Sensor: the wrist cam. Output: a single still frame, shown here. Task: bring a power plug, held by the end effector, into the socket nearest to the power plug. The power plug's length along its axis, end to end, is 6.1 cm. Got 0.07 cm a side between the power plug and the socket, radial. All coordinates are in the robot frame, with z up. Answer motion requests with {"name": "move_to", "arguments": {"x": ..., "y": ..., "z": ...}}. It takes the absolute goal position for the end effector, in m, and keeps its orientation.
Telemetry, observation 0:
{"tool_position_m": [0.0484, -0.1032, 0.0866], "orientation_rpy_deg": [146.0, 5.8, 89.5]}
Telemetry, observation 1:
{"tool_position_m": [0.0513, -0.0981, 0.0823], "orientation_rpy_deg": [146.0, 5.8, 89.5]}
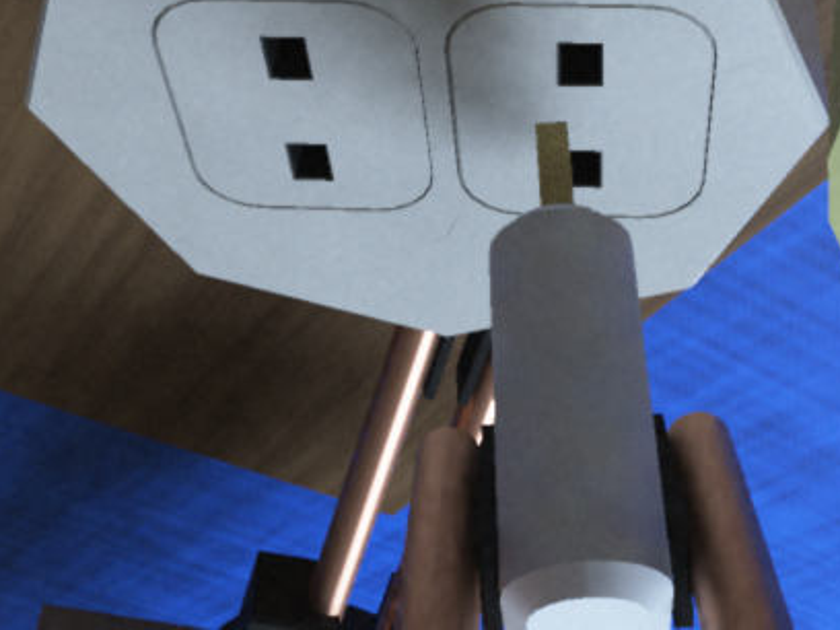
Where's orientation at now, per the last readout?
[146.0, 5.8, 89.5]

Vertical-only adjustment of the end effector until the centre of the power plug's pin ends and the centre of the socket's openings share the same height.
{"name": "move_to", "arguments": {"x": 0.0513, "y": -0.0981, "z": 0.0702}}
